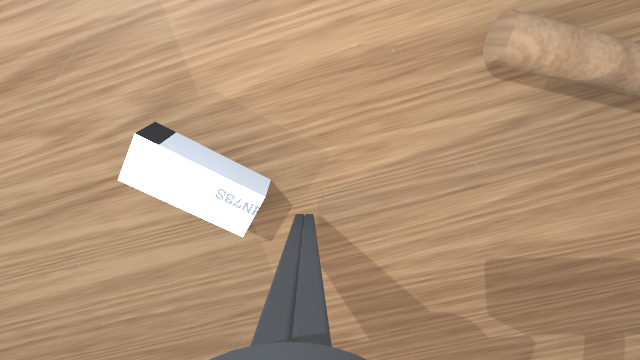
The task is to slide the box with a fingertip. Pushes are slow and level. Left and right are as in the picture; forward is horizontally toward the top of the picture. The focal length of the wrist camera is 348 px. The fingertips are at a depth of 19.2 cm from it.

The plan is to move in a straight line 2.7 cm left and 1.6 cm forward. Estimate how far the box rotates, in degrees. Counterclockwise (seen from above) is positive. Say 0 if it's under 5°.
0
